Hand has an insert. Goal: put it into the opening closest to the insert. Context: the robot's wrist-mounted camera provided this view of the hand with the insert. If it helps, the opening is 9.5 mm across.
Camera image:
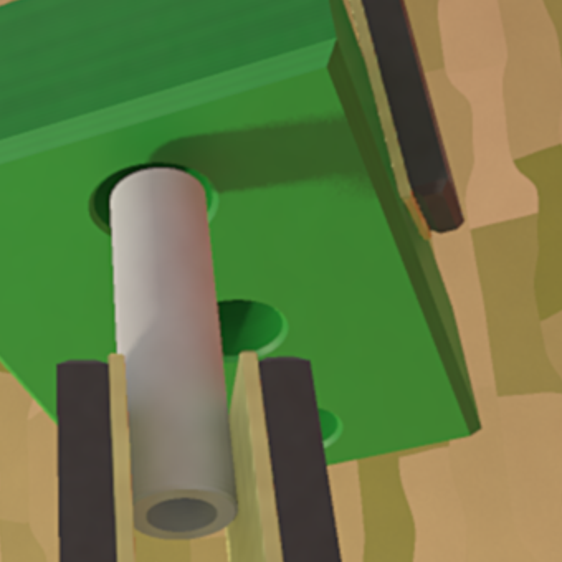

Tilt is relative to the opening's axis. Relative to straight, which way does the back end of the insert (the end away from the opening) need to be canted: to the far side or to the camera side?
Far side
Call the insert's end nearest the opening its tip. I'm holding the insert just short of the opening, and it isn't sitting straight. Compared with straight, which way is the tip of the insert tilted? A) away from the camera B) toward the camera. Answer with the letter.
A
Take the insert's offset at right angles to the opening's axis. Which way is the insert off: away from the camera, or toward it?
toward
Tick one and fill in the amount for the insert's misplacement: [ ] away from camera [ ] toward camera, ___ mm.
Toward camera, 4 mm
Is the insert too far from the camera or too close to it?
Too close to the camera, by 4 mm.
